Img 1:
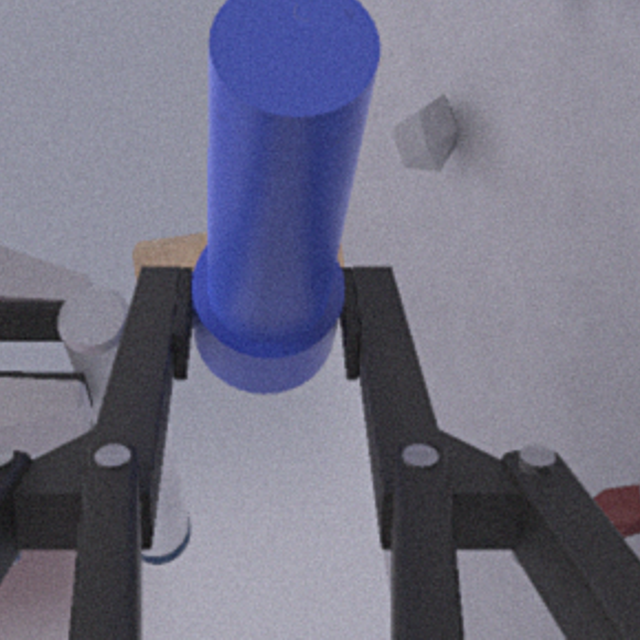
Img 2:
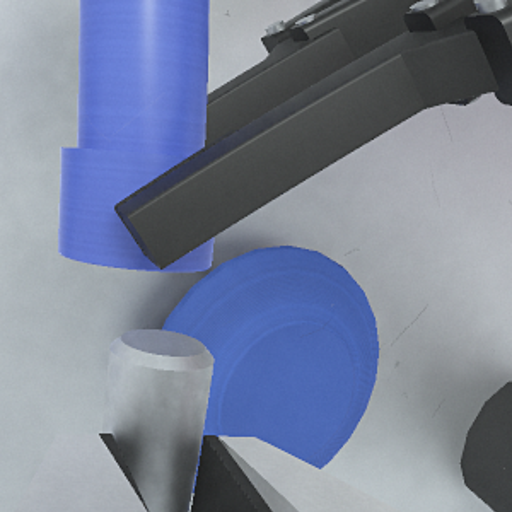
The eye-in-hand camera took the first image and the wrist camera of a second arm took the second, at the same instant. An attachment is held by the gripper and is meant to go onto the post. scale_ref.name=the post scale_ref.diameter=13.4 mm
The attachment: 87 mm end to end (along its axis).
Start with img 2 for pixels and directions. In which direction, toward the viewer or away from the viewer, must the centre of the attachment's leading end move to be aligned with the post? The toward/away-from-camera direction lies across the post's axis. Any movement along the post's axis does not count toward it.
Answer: Toward
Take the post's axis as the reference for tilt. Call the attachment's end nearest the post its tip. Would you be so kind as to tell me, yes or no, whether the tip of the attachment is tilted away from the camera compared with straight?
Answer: No
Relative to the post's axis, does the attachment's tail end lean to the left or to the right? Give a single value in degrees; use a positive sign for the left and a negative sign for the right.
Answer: 0
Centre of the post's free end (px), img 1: (93, 317)
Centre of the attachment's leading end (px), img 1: (264, 325)
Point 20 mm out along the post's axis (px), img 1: (79, 270)
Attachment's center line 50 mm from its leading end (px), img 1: (278, 192)
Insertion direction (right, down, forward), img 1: [0.00, 0.54, 0.84]
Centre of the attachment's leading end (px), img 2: (134, 257)
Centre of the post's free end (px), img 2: (163, 342)
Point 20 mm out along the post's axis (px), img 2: (177, 182)
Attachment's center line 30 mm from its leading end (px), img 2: (143, 76)
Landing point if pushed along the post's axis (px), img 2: (132, 283)
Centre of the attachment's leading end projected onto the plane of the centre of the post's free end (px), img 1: (264, 335)
